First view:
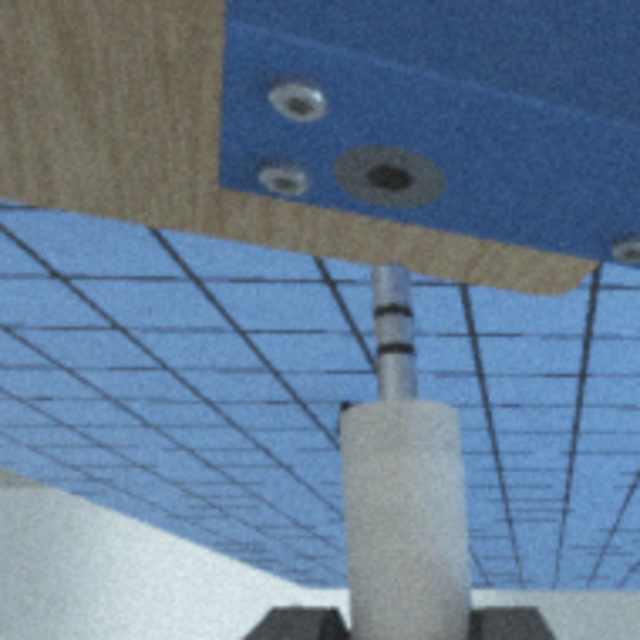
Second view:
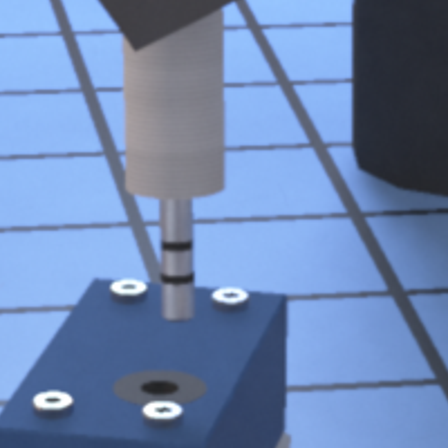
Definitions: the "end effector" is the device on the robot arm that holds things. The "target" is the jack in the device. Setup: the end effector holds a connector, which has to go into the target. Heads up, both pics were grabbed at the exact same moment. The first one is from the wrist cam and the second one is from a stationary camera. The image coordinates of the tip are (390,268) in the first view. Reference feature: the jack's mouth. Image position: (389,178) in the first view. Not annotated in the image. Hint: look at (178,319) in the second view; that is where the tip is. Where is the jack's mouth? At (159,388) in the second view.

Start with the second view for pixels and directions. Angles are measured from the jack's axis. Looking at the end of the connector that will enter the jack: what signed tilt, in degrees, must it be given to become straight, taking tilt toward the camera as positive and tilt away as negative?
-5°

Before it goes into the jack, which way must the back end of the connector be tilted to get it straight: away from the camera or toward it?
The back end must be tilted 5° toward the camera.

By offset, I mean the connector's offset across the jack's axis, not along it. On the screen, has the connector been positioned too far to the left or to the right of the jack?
It has been positioned too far to the right.

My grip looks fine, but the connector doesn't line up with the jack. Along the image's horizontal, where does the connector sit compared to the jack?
To the right of it.

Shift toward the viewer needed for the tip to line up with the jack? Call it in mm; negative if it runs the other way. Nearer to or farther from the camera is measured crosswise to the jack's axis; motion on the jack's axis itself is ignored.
0.3

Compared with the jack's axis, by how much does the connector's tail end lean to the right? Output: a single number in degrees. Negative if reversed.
-1

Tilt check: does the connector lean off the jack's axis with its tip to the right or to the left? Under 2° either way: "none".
none
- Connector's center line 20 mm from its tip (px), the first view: (404,485)
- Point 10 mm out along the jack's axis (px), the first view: (385,284)
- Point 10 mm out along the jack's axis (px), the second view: (159,298)
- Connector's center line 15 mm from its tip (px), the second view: (175,177)
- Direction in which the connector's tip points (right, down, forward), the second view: [0.01, 0.92, 0.39]
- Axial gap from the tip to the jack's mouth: 7.6 mm
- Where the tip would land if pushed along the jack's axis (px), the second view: (178,387)
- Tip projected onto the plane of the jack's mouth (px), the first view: (393,190)
